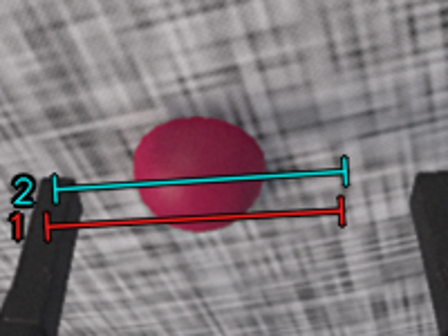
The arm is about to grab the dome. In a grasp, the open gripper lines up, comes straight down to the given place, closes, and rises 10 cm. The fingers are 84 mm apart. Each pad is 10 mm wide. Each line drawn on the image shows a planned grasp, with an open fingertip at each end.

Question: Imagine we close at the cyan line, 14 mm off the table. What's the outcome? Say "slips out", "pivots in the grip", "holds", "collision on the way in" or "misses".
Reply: slips out
